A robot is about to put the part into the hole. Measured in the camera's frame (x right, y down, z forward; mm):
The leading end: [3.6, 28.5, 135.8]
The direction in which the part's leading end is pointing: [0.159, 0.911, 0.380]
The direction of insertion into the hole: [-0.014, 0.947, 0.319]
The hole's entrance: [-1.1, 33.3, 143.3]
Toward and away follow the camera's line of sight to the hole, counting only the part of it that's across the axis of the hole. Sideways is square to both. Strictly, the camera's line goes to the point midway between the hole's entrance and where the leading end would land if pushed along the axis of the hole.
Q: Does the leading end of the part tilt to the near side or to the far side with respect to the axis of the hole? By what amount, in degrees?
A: far side, 4°
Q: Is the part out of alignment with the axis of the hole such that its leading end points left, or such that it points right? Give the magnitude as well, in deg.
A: right, 10°
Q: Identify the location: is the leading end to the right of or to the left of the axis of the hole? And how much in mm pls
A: right, 4.7 mm
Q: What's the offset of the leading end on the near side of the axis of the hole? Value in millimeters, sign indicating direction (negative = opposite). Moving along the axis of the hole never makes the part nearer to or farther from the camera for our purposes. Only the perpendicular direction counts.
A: +5.4
